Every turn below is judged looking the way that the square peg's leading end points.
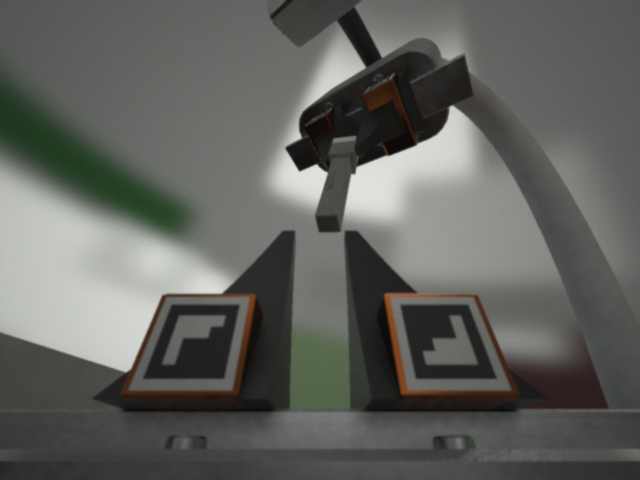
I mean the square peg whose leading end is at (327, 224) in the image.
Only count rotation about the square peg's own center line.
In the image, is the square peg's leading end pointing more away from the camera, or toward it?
Toward

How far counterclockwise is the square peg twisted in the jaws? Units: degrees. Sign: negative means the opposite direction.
21
